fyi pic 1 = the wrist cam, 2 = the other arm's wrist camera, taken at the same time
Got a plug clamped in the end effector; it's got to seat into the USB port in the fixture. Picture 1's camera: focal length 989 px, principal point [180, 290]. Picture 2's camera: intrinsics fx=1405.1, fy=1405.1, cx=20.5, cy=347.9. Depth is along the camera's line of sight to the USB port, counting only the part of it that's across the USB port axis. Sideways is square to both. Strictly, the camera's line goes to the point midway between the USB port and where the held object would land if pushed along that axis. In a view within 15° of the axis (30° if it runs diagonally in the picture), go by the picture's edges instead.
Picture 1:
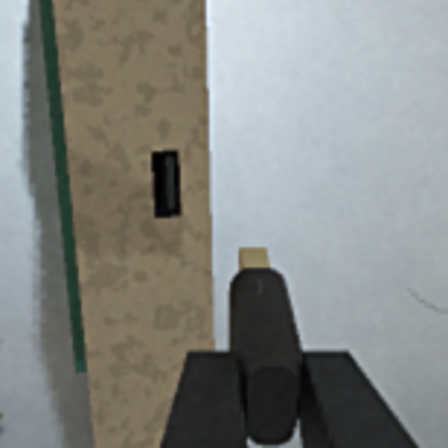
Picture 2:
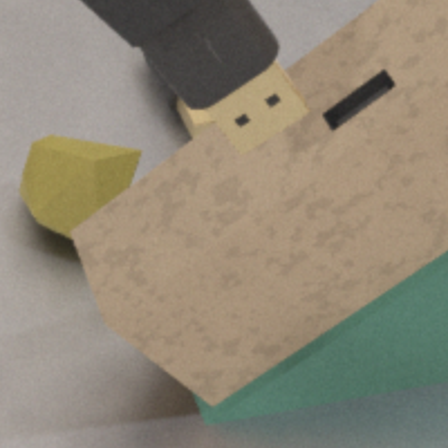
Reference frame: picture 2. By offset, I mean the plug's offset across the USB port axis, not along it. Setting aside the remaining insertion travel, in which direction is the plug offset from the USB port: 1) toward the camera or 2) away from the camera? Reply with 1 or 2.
1
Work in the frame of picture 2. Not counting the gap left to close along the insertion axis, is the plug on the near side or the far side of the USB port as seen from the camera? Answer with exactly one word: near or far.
near
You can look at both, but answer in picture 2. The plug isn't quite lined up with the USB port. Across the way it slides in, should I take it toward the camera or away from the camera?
away
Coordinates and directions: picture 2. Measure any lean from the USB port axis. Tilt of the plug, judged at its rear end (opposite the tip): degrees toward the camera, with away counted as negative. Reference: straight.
-7°
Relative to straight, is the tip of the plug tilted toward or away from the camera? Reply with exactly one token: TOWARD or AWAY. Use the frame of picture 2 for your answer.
TOWARD
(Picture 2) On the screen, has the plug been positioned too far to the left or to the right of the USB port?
It has been positioned too far to the left.
